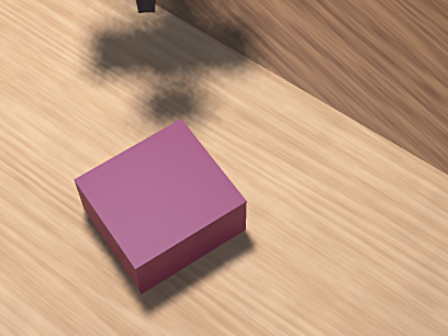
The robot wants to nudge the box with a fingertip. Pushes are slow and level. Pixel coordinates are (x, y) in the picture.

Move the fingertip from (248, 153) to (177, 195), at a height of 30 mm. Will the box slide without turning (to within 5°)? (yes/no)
yes

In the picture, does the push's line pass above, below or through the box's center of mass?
Through it

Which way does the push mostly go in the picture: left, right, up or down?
left
